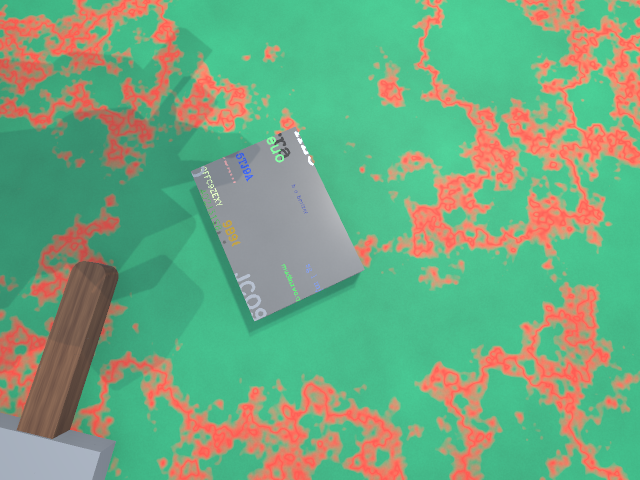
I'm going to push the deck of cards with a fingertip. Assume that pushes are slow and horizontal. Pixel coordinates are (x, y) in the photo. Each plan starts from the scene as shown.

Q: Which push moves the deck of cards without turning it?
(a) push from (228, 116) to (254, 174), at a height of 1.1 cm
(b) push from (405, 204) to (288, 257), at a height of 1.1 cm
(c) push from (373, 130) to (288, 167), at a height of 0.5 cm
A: (a)

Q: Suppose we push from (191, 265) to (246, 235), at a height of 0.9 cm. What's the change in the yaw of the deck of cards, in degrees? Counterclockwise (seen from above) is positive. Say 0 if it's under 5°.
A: 0

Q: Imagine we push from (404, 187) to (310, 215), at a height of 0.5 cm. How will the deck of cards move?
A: It slides along with almost no turn.

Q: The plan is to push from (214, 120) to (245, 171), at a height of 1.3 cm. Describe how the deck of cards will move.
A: It slides along with almost no turn.

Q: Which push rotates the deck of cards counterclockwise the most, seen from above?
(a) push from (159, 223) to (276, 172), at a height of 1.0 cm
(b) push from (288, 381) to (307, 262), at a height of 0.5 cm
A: (b)
